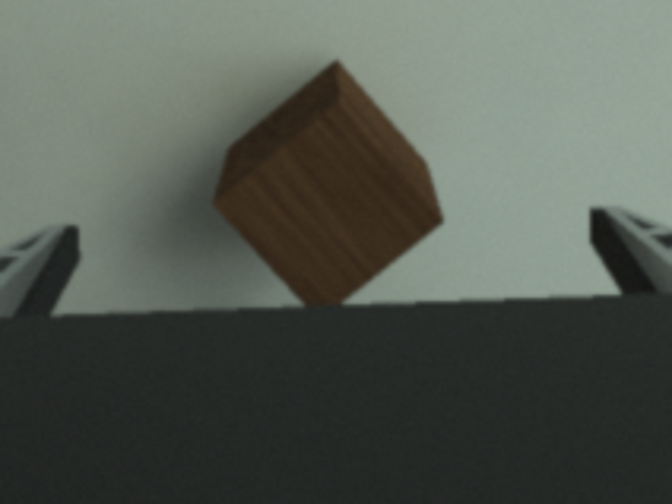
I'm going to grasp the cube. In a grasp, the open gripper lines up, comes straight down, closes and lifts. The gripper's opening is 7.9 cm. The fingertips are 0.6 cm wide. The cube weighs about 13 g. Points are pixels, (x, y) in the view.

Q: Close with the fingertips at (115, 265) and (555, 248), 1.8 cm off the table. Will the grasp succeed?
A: No.
